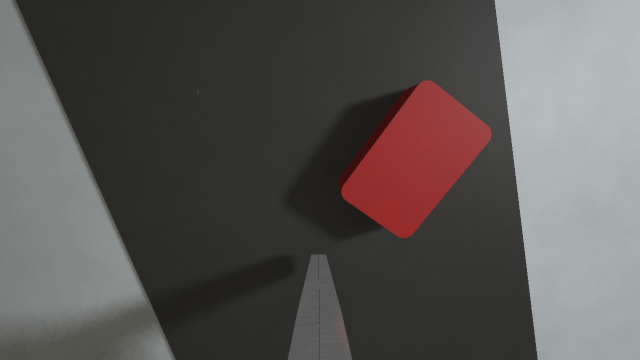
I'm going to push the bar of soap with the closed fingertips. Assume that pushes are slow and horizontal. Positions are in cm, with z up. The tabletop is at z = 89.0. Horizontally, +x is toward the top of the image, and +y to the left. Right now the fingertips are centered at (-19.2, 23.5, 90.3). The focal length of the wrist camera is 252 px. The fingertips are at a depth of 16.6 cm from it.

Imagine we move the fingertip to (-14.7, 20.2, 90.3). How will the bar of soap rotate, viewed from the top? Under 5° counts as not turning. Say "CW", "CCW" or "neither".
neither

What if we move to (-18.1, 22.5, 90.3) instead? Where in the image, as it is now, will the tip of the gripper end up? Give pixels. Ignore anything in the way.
(334, 247)
